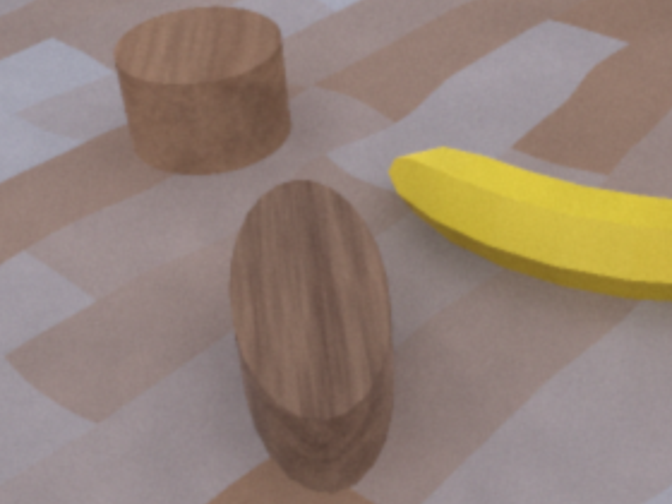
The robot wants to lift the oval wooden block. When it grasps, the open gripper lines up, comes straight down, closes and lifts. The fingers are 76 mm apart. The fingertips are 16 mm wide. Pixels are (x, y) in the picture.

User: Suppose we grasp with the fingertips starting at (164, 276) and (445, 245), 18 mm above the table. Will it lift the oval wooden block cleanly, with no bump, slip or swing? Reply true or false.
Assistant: true
